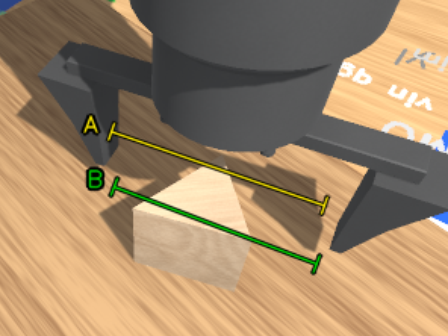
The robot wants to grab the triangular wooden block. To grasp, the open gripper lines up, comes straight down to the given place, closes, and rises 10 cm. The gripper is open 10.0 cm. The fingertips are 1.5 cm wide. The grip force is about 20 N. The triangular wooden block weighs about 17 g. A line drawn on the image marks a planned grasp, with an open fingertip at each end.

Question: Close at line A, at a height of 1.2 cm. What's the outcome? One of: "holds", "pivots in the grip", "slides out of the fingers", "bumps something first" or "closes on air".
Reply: closes on air
